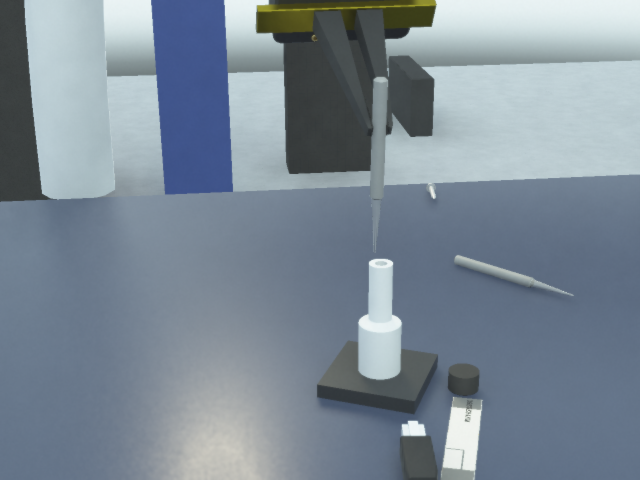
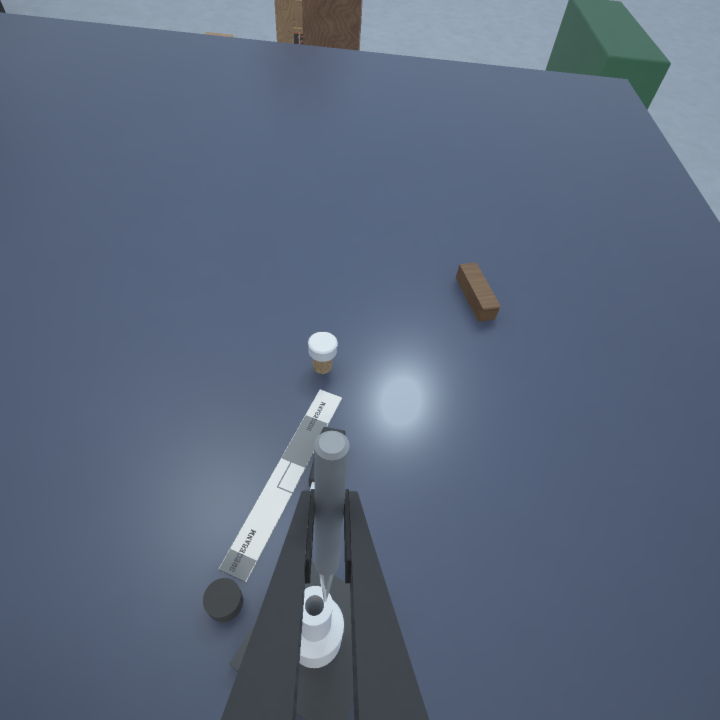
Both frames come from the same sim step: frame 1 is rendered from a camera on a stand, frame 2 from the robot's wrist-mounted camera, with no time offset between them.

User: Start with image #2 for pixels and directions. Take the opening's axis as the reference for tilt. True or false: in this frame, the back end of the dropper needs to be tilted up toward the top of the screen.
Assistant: False

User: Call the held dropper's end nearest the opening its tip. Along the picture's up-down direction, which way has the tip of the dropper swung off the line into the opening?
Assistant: Downward
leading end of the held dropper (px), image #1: [374, 252]
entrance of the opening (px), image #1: [381, 263]
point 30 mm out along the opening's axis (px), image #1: [381, 213]
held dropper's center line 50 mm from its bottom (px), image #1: [377, 170]
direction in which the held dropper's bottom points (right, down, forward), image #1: [-0.01, 0.89, 0.45]
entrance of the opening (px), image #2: [314, 605]
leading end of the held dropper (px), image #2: [325, 600]
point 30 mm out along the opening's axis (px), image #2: [313, 584]
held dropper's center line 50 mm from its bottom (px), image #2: [327, 543]
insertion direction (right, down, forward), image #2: [-0.08, 0.62, 0.78]
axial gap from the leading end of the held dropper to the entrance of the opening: 7.2 mm
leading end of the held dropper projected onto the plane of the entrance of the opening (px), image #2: [325, 605]
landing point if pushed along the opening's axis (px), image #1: [374, 263]

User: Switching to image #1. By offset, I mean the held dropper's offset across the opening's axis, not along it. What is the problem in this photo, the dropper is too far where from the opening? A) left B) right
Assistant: A

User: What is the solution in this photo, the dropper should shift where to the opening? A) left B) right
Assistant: B
